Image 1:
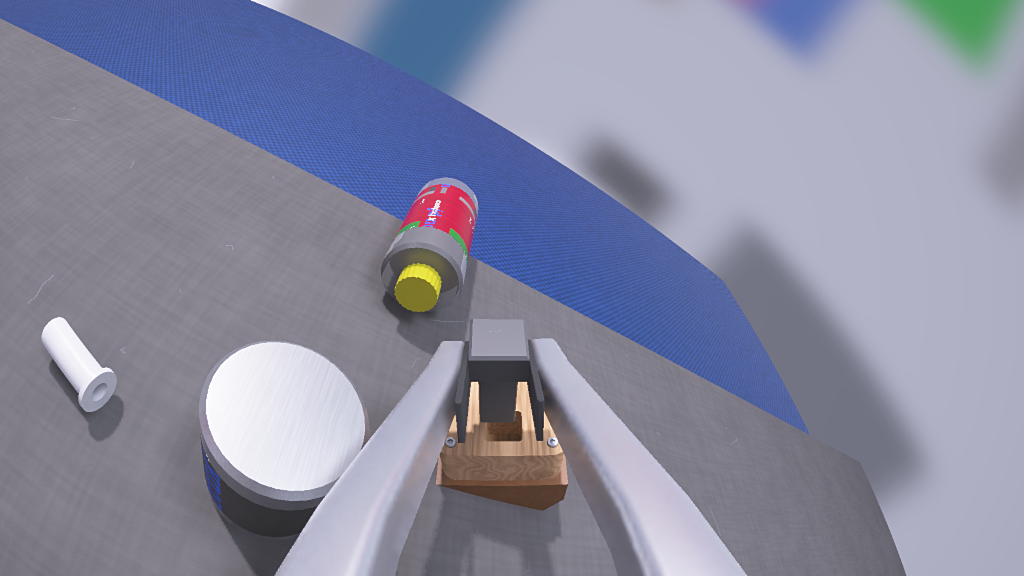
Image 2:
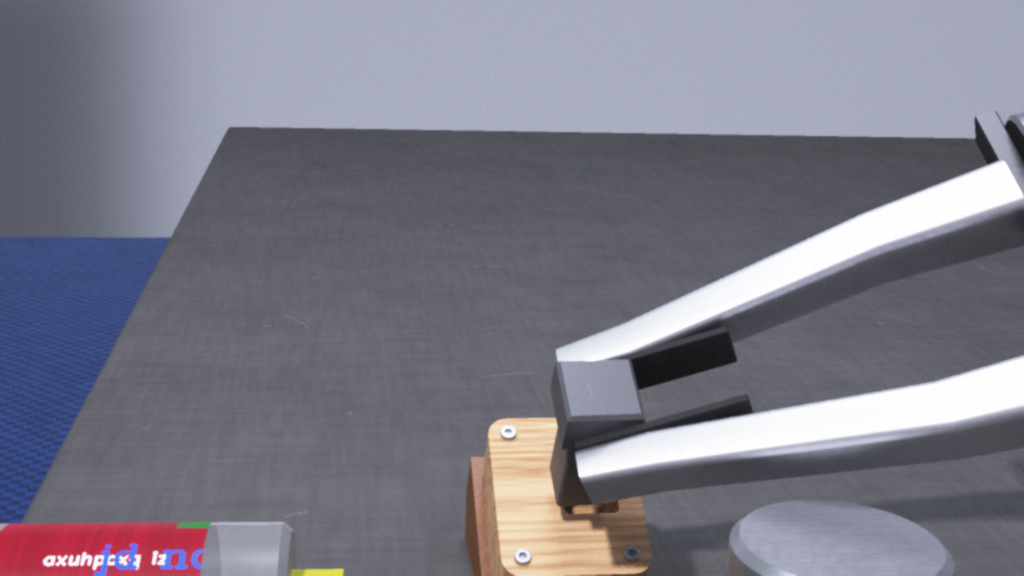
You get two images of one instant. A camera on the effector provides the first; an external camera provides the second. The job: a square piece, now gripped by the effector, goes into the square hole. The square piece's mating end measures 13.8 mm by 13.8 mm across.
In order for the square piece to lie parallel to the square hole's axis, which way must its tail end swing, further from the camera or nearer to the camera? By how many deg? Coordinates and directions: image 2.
2° nearer
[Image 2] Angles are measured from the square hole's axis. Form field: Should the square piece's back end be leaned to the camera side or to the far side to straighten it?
The back end should be leaned 2° to the camera side.
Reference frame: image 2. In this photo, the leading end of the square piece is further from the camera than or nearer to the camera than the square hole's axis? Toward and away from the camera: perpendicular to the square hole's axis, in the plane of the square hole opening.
nearer
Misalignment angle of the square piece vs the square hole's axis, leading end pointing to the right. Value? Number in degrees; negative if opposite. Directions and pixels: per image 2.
0
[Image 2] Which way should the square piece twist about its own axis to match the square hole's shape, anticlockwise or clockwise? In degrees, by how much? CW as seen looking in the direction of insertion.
2° clockwise
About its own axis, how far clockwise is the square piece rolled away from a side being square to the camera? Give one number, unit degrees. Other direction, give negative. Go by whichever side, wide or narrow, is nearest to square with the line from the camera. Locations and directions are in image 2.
-20
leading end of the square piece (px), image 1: [496, 408]
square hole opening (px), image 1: [503, 425]
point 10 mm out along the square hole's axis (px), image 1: [503, 411]
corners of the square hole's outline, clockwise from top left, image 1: [485, 410], [521, 410], [522, 441], [484, 441]
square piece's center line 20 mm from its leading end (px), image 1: [497, 376]
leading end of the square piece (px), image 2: [578, 484]
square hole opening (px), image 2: [588, 489]
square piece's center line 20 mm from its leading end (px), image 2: [588, 437]
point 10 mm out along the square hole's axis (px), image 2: [594, 468]
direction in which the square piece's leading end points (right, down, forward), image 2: [-0.10, 0.70, 0.71]
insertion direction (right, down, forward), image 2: [-0.10, 0.68, 0.73]
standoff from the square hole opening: 6.6 mm
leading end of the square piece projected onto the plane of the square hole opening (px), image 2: [574, 498]
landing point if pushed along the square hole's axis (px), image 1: [497, 417]
